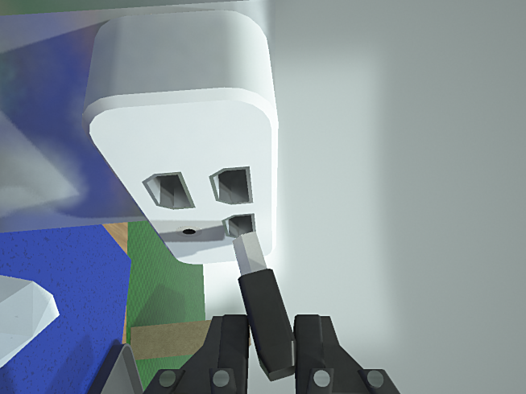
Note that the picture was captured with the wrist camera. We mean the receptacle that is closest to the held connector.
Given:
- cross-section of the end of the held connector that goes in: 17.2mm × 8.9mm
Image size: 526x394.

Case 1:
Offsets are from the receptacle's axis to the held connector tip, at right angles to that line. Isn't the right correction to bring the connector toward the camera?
Yes

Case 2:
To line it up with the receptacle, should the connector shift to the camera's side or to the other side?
the camera's side

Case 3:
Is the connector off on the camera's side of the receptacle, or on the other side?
the other side

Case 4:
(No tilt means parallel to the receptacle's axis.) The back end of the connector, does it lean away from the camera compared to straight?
No

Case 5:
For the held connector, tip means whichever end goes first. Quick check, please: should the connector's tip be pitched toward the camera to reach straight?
Yes

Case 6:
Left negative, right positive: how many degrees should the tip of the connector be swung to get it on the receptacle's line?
10.2°

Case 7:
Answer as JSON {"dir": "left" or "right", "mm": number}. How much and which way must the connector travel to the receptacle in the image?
{"dir": "left", "mm": 2}

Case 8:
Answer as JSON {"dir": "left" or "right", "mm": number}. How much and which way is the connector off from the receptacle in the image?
{"dir": "right", "mm": 2}
